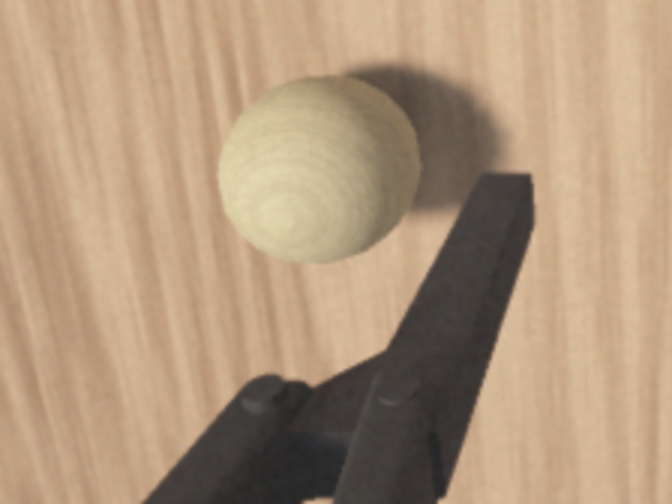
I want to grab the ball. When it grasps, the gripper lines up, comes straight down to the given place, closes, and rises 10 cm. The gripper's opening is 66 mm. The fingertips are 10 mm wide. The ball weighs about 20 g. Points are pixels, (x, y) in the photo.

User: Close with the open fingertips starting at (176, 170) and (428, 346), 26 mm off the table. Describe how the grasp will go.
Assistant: A finger catches its edge, and pushes it aside.
